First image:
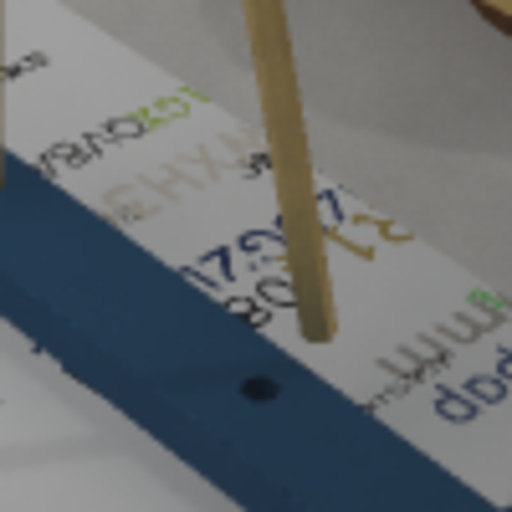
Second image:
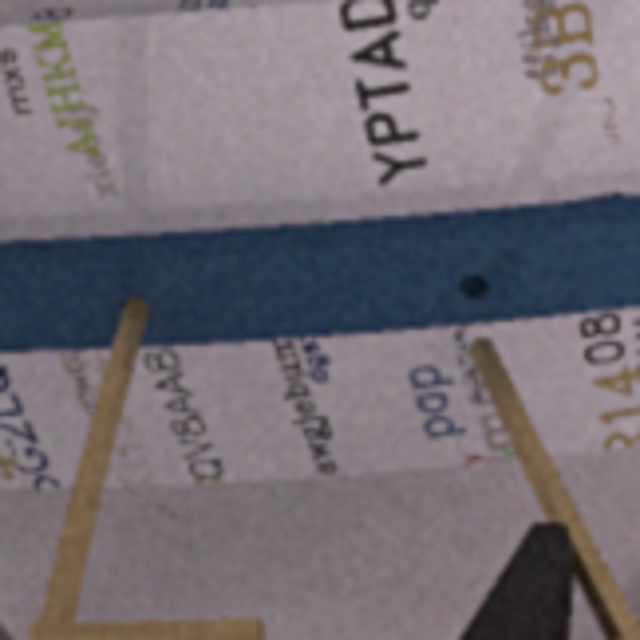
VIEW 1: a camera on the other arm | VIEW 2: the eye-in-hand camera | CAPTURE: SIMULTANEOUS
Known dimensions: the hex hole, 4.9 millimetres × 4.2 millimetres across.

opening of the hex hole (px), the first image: (259, 389)
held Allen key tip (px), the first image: (319, 335)
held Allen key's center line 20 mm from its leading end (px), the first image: (293, 178)
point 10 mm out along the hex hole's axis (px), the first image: (264, 314)
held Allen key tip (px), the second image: (481, 346)
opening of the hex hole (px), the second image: (474, 286)
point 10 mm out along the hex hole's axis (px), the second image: (478, 327)
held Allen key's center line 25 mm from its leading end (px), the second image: (524, 438)
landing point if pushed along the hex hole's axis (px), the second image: (479, 333)
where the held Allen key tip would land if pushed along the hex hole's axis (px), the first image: (318, 360)
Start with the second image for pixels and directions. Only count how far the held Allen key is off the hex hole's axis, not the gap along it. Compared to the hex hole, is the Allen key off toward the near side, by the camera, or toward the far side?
Toward the far side, 8.5 mm.
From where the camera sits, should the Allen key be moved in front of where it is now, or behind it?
in front
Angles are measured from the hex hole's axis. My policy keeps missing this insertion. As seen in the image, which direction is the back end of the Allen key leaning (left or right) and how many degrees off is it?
Right, 10 degrees
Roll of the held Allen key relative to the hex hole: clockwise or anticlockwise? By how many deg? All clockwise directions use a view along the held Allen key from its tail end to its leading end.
Unclear from this view: somewhere between 41° clockwise and 3° clockwise. I'd look again from closer, or from another side.
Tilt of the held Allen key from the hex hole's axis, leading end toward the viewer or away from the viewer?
away
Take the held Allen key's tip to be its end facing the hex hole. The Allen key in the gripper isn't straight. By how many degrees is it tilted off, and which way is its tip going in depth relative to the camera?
7°, tip away from the camera
